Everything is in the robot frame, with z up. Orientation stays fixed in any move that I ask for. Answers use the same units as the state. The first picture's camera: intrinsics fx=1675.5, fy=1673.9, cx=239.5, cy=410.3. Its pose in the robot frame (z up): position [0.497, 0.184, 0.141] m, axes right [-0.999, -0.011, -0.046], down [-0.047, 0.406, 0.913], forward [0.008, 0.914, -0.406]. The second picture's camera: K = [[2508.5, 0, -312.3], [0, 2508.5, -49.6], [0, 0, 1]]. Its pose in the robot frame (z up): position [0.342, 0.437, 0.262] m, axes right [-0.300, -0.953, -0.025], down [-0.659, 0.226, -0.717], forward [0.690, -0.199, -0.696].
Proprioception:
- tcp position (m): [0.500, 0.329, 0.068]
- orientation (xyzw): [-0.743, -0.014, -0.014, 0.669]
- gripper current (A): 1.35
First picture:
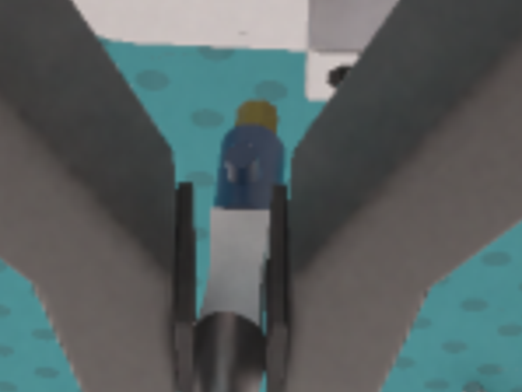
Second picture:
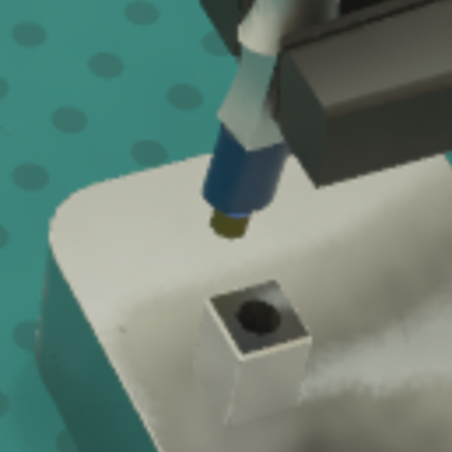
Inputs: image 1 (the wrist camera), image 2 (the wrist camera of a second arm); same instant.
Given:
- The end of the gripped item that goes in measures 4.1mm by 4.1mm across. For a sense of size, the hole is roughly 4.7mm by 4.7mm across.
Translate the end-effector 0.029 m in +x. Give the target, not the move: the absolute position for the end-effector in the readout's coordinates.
[0.529, 0.329, 0.068]
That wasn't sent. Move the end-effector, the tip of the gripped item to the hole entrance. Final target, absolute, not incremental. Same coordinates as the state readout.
[0.491, 0.329, 0.063]
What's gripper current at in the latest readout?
1.35 A
